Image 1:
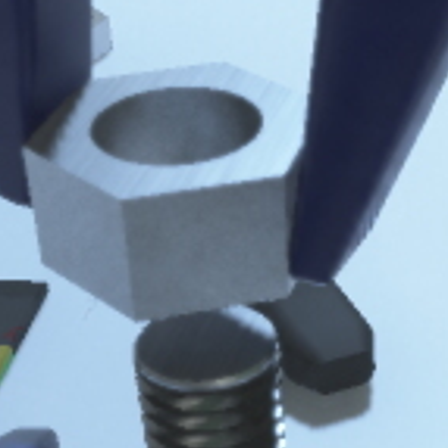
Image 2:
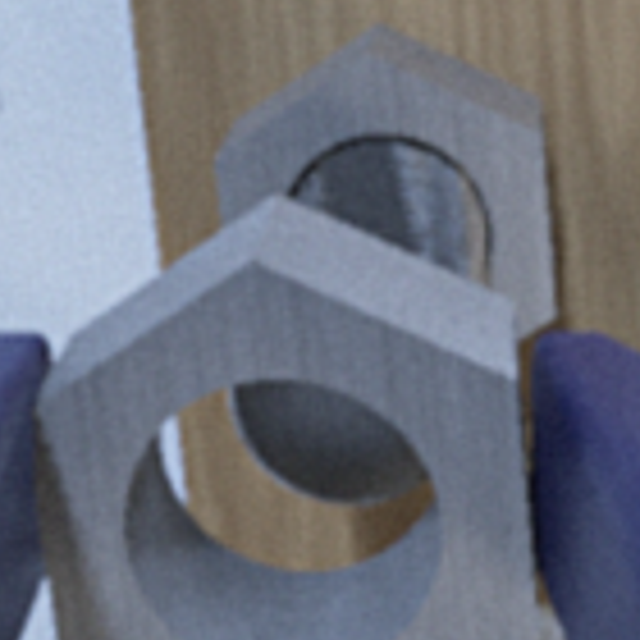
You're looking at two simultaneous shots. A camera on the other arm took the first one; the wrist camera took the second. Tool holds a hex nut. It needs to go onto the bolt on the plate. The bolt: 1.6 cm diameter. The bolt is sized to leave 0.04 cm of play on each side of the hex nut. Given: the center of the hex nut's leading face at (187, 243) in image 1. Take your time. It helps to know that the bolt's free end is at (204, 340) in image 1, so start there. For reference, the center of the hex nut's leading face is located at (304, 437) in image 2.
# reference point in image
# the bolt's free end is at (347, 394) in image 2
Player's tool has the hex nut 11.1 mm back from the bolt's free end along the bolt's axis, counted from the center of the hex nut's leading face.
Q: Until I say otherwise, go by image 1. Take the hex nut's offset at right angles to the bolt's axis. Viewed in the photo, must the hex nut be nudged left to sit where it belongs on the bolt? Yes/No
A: No

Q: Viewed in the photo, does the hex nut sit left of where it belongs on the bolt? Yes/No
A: Yes

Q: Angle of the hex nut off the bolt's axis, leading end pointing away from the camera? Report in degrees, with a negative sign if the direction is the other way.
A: +0.5

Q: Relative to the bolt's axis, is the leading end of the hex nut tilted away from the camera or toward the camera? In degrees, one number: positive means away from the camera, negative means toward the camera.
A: +0.5

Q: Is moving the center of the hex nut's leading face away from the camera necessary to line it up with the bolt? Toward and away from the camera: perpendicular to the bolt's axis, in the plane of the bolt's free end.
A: No
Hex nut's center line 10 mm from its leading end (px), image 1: (179, 157)
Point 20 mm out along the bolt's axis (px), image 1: (188, 174)
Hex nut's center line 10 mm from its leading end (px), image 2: (288, 504)
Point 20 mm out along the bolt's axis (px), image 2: (316, 519)
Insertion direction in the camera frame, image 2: [0.11, -0.22, 0.97]
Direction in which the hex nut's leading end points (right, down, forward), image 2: [0.09, -0.22, 0.97]
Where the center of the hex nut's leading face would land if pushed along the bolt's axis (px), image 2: (321, 374)
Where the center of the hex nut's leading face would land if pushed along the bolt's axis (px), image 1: (196, 330)
